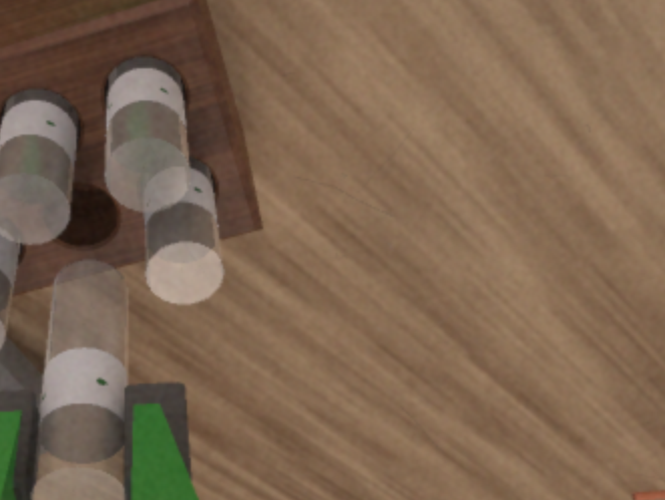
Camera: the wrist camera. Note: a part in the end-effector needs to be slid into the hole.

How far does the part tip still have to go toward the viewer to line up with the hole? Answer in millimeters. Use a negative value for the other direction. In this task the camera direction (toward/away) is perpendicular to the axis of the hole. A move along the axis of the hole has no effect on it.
2.2
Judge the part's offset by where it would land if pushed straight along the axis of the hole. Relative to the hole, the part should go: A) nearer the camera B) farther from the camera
A
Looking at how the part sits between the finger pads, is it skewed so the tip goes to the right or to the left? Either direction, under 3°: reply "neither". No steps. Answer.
neither
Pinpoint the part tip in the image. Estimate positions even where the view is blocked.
(90,286)
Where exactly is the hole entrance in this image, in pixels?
(80,217)
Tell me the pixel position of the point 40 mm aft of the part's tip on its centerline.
(81,455)
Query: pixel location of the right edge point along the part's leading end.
(123,288)
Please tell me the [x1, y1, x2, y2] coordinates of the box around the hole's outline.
[42, 185, 117, 248]
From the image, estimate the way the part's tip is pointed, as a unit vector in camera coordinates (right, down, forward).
[-0.08, -0.66, 0.74]
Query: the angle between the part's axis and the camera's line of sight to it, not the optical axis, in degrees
38°
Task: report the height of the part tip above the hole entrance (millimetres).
18.4 mm
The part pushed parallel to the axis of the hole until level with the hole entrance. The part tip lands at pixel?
(93,228)
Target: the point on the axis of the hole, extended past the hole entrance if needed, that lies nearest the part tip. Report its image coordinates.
(76,275)
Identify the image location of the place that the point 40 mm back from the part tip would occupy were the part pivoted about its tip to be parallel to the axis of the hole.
(81,455)
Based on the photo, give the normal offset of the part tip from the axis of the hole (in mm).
3.4 mm
